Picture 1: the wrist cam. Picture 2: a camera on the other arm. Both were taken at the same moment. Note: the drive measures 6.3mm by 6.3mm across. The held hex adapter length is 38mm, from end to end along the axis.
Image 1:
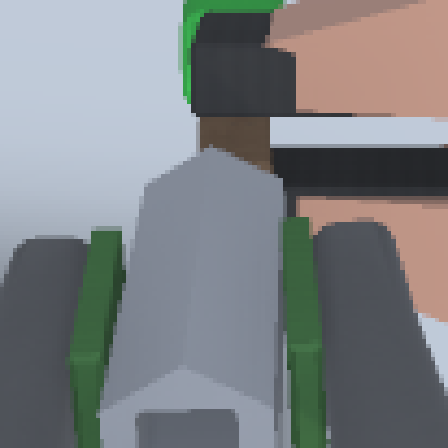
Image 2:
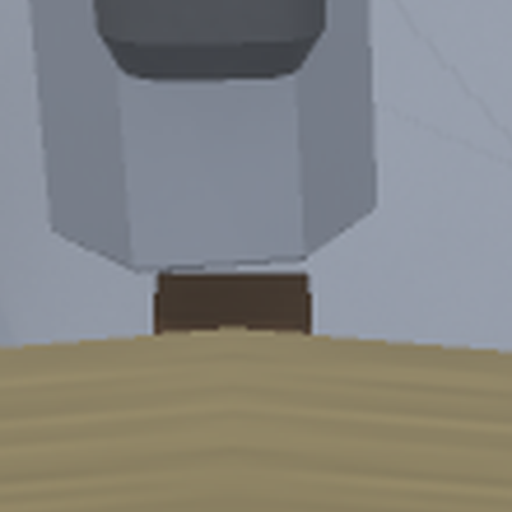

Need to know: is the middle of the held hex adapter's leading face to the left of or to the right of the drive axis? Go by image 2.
Left
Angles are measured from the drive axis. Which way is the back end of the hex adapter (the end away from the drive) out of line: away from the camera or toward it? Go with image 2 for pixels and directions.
Away from the camera
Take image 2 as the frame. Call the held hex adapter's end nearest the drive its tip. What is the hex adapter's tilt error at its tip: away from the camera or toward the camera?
The tip is off by 2° toward the camera.
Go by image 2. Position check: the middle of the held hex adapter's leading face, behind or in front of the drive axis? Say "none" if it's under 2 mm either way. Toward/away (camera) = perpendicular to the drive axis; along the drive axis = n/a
none
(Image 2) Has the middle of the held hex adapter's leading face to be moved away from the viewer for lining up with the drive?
No
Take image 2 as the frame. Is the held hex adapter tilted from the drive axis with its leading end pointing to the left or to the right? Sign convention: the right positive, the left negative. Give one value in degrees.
+4
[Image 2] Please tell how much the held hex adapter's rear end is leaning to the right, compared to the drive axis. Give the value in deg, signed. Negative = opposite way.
-4
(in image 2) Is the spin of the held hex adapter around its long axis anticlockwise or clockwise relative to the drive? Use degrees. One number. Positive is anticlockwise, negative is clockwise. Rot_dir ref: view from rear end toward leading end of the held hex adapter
+2
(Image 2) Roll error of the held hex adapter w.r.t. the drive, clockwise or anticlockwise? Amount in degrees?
2° anticlockwise
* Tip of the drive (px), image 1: [234, 197]
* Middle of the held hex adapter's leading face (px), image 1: [216, 217]
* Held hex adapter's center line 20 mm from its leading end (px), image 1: [203, 328]
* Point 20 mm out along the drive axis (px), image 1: [234, 290]
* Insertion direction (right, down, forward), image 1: [0.04, -0.36, 0.93]
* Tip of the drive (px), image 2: [232, 300]
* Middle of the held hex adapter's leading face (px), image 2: [214, 224]
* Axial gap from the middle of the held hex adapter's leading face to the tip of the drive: 2.7 mm
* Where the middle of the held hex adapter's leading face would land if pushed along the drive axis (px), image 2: [214, 286]
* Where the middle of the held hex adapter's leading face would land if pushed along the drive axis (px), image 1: [216, 206]
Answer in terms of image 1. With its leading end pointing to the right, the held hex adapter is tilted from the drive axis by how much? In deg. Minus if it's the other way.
+2
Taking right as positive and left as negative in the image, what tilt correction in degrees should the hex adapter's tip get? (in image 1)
-2°
